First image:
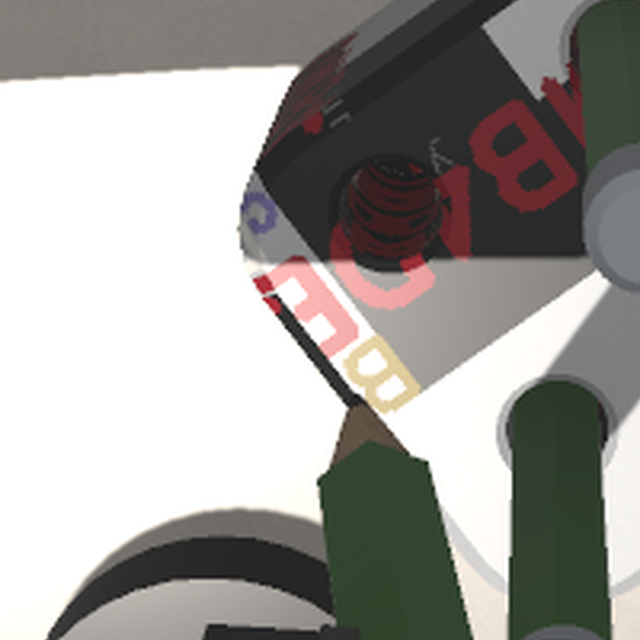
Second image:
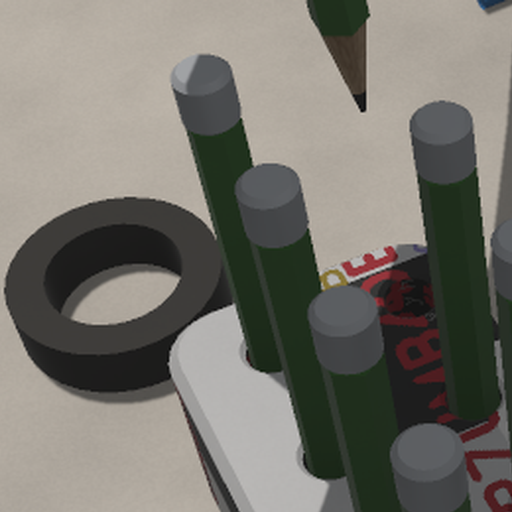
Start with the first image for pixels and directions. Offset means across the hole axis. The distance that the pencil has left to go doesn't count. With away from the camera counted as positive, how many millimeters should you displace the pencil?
-3.1 mm
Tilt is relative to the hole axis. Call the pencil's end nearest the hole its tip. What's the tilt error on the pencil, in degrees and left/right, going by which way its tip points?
8° left
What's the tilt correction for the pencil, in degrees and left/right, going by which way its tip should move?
8° right
